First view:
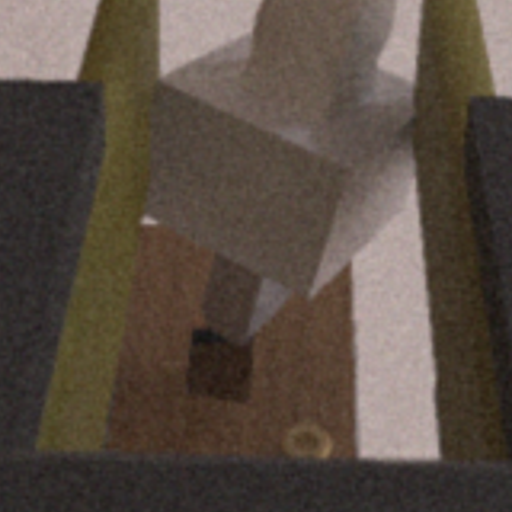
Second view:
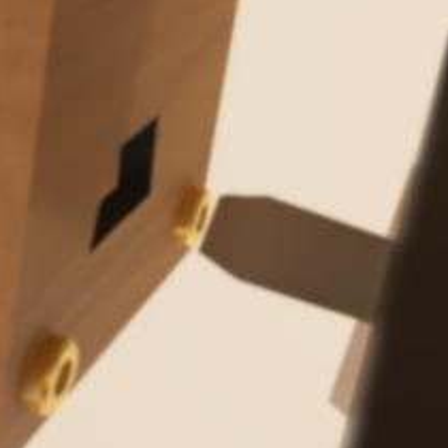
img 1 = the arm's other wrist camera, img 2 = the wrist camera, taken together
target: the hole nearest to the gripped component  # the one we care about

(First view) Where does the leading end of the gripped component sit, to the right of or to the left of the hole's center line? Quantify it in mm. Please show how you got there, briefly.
Tip at (238, 322), hole at (220, 361)
Gap along the axis ≈ 6.7 mm
Pushed straight in, it lands at (236, 363)
Its miss has a component of 15.4 px right
Scale that way ≈ 8.78 px/mm
Offset = 15.4 / 8.78 = 1.8 mm
Answer: right, 1.8 mm
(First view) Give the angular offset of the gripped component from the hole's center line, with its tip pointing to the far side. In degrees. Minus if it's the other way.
-12
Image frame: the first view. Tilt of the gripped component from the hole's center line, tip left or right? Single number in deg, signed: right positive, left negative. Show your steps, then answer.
Tip at (238, 322)
30 mm back along its center line: (307, 86)
If it were straight, that would be at (250, 112)
The difference has a component of 56.4 px right
At about 9.88 px/mm, that's 56.4 / 9.88 = 5.7 mm
Its rear end leans asin(5.7 / 30) = 11° that way, so its tip points left
Answer: -11
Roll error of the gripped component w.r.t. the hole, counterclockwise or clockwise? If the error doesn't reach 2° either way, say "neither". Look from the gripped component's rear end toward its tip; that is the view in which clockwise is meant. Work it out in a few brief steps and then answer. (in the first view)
Across its tip, its midline runs from (221, 313) to (256, 332)
Matched to the hole, that would run from (218, 318) to (258, 326)
So it's rolled about 28° clockwise
Answer: clockwise
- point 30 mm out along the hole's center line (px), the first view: (230, 162)
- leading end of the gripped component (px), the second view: (211, 224)
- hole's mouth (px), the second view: (128, 179)
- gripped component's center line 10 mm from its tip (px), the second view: (337, 267)
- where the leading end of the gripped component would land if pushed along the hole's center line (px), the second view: (124, 200)
